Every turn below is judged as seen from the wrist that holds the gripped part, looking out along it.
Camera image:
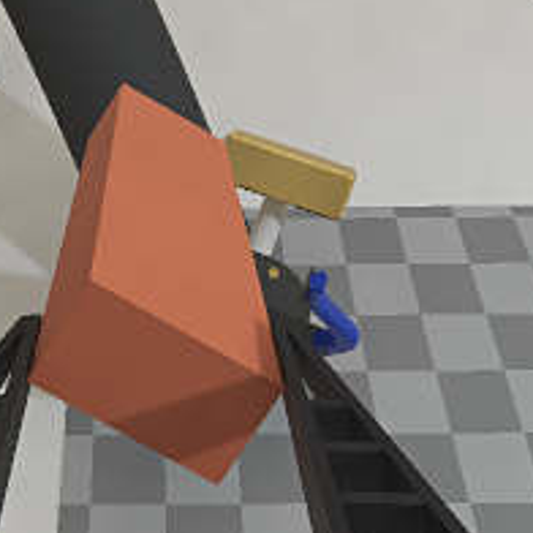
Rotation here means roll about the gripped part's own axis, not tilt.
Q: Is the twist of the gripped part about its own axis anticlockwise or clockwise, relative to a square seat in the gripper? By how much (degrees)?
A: clockwise, 30°
